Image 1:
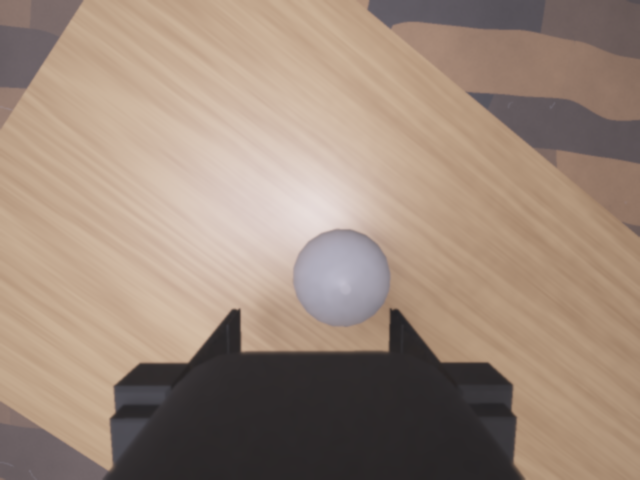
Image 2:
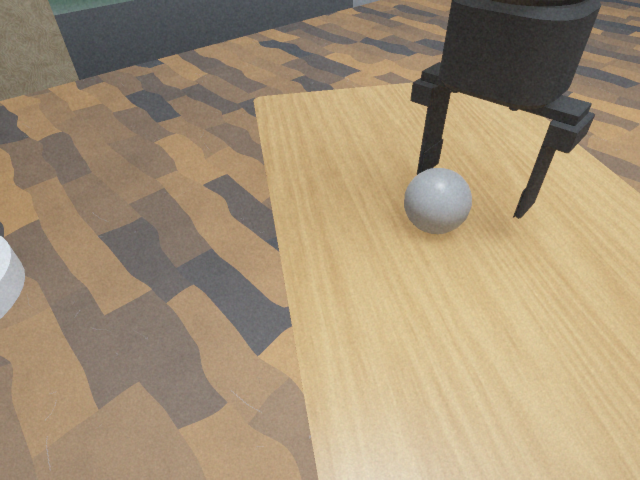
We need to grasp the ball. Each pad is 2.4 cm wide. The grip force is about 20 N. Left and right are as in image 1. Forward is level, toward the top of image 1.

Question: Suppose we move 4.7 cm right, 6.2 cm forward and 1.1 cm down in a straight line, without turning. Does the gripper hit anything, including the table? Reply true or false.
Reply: true
